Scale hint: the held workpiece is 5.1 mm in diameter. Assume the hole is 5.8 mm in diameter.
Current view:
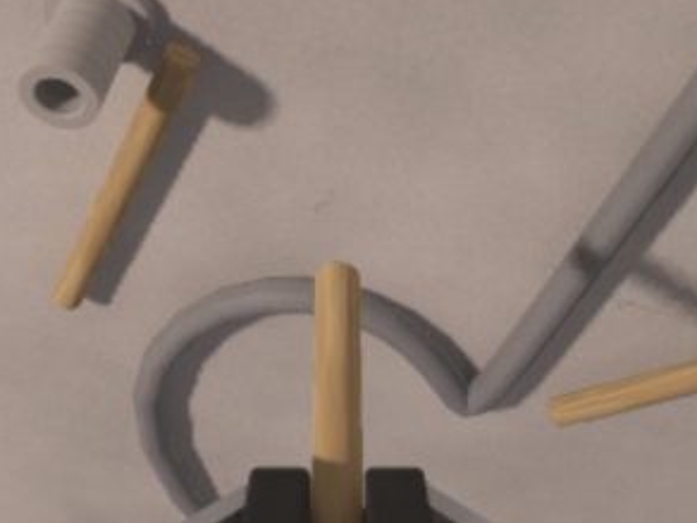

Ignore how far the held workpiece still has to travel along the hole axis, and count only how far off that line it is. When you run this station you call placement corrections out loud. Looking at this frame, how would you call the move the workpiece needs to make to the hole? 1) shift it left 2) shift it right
1

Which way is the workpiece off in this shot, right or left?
It's off to the right.

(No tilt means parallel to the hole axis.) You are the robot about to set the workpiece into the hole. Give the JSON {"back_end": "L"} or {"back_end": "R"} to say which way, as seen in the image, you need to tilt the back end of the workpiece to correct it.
{"back_end": "L"}

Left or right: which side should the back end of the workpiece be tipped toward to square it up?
Left

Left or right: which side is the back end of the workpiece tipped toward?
Right
